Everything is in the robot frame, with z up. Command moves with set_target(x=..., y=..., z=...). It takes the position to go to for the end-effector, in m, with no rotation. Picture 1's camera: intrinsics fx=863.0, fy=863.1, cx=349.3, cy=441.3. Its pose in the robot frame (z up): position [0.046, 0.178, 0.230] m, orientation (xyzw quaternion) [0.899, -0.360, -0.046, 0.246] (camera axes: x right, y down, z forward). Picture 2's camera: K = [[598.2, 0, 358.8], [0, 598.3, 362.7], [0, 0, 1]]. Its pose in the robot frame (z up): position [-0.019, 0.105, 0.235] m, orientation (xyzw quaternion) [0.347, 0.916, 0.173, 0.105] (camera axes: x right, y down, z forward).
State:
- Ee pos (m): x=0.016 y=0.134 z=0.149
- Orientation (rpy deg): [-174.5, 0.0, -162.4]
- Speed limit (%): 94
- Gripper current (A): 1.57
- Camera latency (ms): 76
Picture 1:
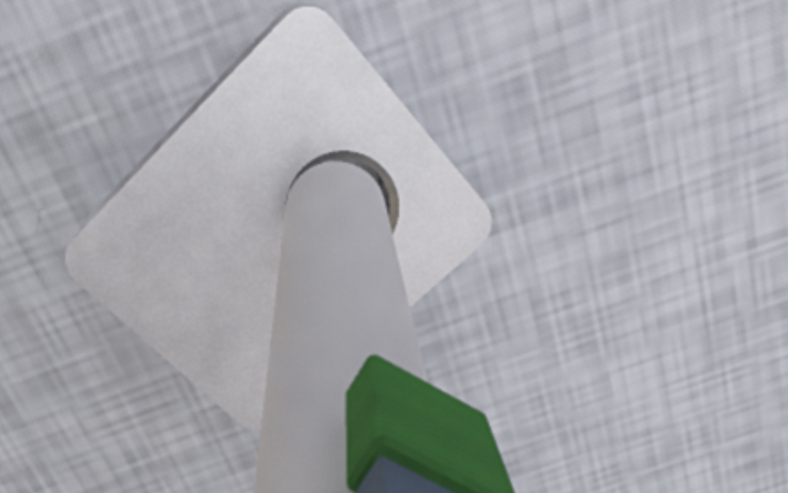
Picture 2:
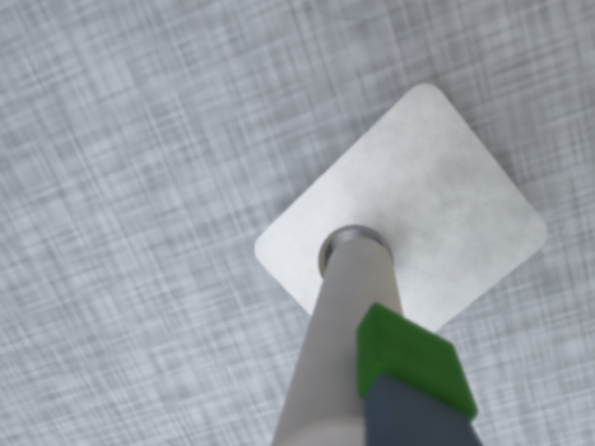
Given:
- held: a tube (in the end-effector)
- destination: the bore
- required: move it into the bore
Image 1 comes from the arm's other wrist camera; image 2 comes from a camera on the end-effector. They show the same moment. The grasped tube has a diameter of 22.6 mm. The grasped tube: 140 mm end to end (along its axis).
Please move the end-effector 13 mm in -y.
set_target(x=0.016, y=0.121, z=0.149)
